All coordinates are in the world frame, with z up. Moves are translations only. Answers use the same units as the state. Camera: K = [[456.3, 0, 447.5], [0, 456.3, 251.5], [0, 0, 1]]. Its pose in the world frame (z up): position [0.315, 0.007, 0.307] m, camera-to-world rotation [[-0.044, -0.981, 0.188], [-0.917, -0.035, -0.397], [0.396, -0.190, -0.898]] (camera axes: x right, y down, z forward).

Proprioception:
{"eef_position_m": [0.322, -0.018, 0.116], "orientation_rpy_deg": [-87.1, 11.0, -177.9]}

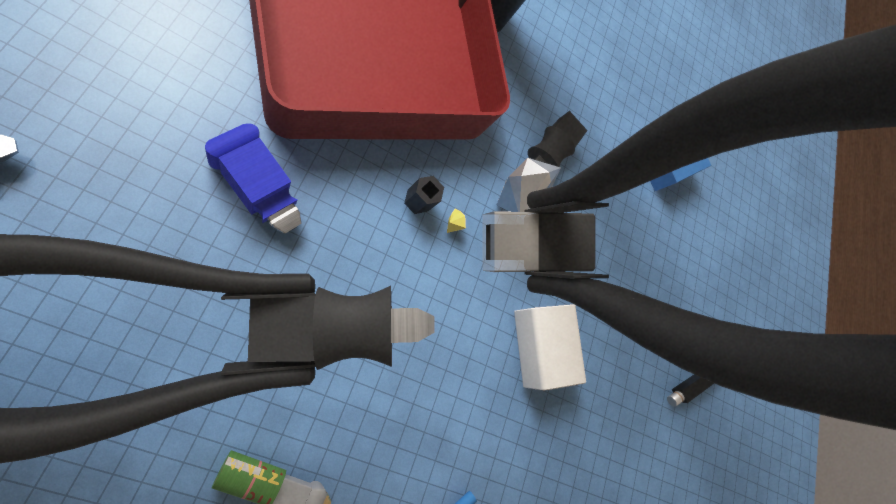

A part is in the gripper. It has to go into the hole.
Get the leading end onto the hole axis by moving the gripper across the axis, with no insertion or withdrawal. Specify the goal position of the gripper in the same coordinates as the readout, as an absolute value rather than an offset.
[0.354, -0.016, 0.128]
